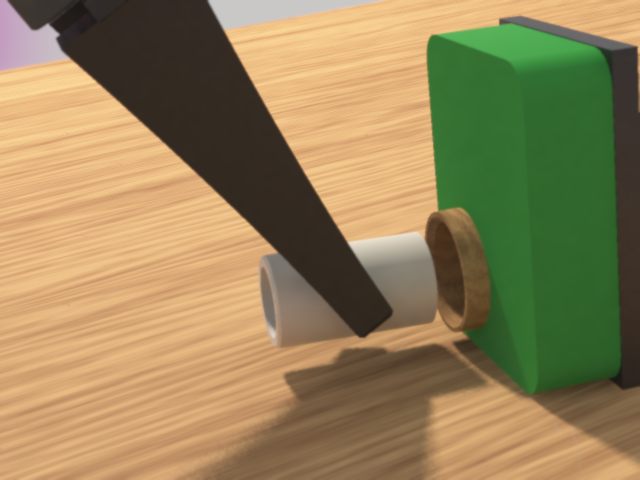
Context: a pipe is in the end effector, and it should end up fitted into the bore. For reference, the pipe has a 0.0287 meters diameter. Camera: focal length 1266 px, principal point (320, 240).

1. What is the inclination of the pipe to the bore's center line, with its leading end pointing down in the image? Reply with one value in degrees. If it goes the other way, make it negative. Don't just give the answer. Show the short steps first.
Leading end at (422, 277)
30 mm back along its center line: (328, 292)
If it were straight, that would be at (329, 294)
The difference has a component of 2.1 px up in the image
At about 3.28 px/mm, that's 2.1 / 3.28 = 0.6 mm
Its rear end leans asin(0.6 / 30) = 1° that way, so its leading end points down in the image
Answer: 1
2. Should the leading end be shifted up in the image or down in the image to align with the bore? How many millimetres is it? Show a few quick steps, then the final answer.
Leading end at (422, 277), bore at (444, 272)
Gap along the axis ≈ 5.6 mm
Pushed straight in, it lands at (439, 274)
Its miss has a component of 1.4 px down in the image
Scale that way ≈ 3.24 px/mm
Offset = 1.4 / 3.24 = 0.4 mm
Answer: Up, 0.4 mm
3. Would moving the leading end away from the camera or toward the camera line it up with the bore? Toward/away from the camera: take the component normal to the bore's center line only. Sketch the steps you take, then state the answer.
Leading end at (422, 277), bore at (444, 272)
Gap along the axis ≈ 5.6 mm
Pushed straight in, it lands at (439, 274)
Its miss has a component of 5.5 px away from the camera
Scale that way ≈ 0.95 px/mm
Offset = 5.5 / 0.95 = 5.8 mm
Answer: Toward
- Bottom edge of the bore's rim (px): (454, 321)
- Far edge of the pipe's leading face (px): (410, 279)
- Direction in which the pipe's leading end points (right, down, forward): [0.97, -0.15, 0.20]
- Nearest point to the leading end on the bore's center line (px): (427, 275)
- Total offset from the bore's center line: 5.8 mm
